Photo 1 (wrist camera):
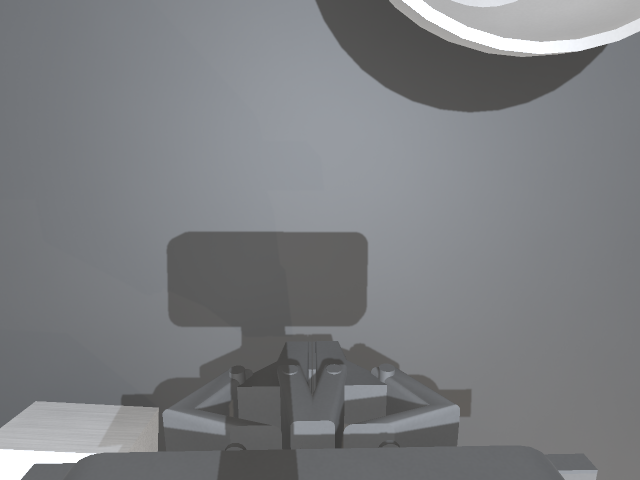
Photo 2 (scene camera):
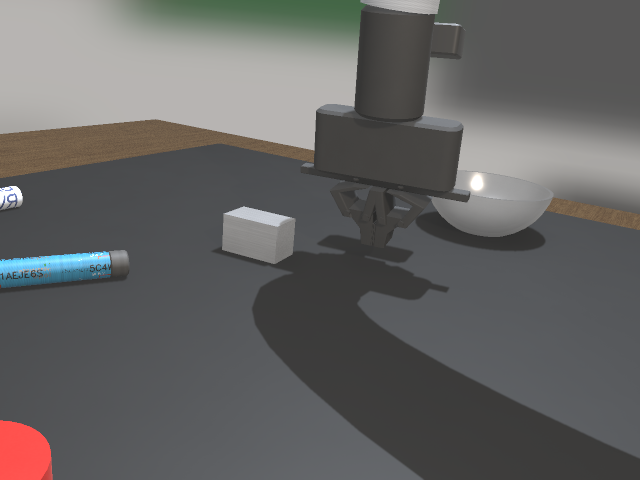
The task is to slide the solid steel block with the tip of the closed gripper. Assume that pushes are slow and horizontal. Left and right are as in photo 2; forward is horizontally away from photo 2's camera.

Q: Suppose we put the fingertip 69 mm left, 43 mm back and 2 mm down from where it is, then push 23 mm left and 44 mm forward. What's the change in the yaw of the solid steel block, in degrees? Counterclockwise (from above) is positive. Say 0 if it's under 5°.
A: 19
